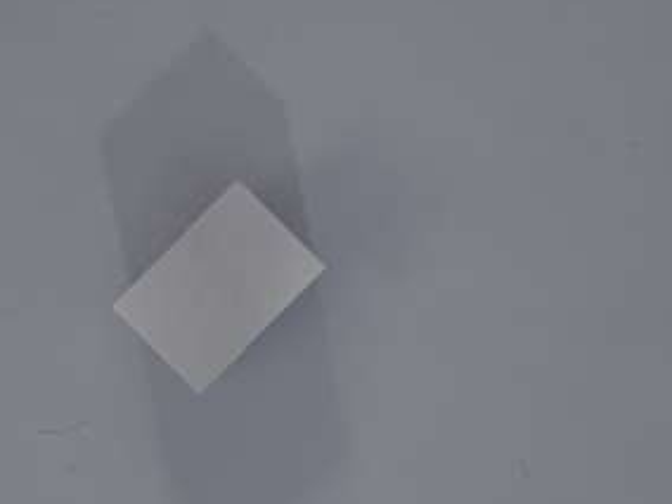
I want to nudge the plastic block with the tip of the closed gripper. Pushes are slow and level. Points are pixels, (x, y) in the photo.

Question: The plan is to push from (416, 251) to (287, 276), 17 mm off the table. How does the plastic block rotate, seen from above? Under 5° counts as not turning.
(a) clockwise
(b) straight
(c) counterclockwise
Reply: b
